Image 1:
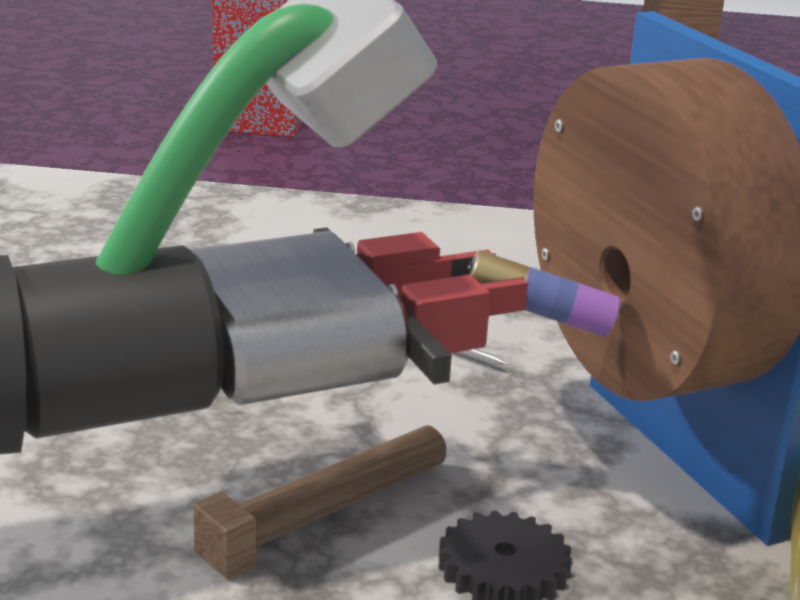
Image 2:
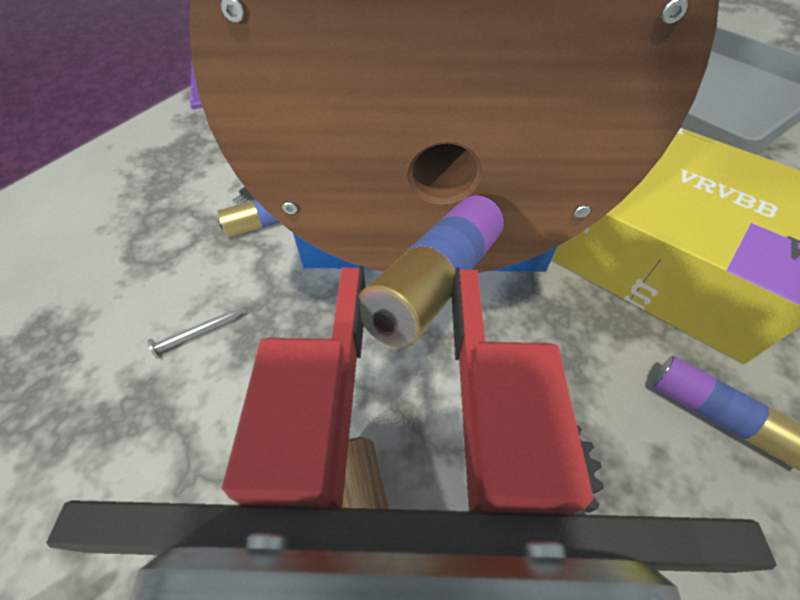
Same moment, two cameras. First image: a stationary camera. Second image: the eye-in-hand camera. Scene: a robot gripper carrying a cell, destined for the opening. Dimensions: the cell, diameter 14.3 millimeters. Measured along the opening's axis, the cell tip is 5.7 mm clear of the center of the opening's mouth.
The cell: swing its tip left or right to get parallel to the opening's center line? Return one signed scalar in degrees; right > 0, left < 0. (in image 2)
-24

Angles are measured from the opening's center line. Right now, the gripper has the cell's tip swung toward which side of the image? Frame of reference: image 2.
Right

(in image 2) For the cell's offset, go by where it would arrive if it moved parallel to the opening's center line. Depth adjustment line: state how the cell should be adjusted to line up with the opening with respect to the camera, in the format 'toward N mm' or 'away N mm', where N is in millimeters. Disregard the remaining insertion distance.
toward 12.1 mm

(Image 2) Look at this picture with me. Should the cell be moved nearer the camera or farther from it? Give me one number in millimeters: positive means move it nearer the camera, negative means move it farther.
+12.1 mm

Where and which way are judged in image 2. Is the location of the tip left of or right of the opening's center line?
Right

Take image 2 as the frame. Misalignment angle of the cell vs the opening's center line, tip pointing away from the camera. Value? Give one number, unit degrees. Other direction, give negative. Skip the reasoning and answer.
22
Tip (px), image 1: (612,317)
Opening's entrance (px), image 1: (614,274)
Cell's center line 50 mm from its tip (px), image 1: (471,269)
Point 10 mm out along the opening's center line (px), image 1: (589,278)
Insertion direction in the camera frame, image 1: [0.91, -0.14, 0.39]
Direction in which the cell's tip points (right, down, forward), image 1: [0.95, 0.32, 0.07]
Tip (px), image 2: (478,220)
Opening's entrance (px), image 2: (444,175)
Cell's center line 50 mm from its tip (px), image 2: (386,319)
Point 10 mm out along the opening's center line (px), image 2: (446,200)
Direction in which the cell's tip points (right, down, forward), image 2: [0.49, -0.52, 0.70]
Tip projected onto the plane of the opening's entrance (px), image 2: (476,206)
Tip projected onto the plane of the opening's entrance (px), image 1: (626,314)

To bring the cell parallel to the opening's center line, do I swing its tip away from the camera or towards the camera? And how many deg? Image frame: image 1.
Away, 18°

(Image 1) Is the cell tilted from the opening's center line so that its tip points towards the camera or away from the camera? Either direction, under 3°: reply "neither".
Towards
